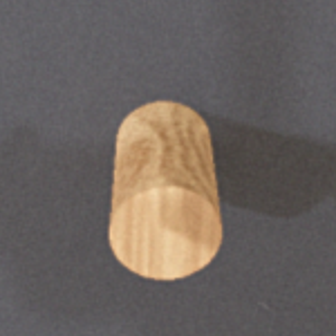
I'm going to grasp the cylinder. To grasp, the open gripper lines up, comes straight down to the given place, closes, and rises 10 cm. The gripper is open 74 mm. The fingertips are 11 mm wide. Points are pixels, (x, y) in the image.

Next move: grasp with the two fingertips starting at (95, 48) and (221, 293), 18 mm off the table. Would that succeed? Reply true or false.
true
